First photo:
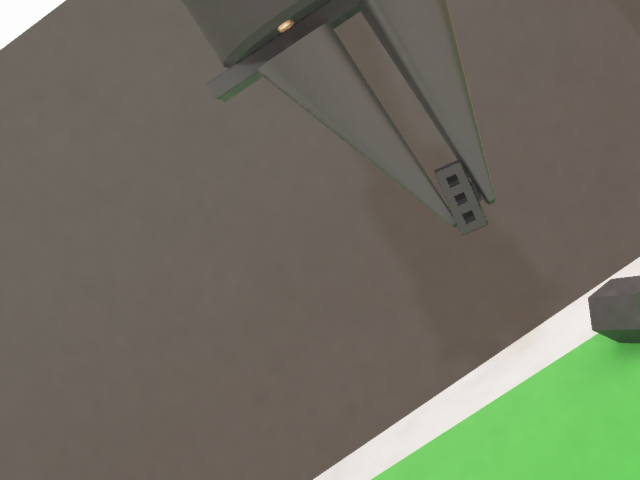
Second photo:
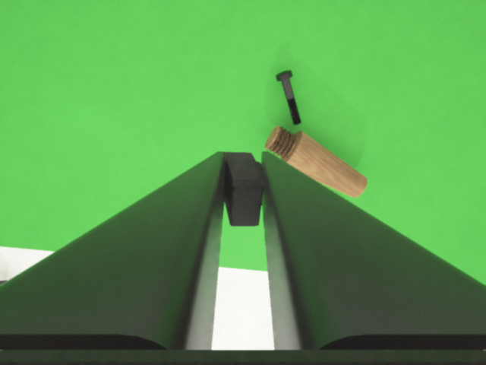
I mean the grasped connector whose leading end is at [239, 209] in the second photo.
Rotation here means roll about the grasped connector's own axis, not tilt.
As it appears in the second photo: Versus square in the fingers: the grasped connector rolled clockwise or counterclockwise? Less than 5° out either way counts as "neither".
counterclockwise
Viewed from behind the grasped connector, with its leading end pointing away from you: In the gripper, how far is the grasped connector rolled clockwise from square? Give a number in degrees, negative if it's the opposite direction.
-9
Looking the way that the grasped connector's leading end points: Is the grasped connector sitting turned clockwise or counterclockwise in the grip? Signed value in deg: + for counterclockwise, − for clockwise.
9
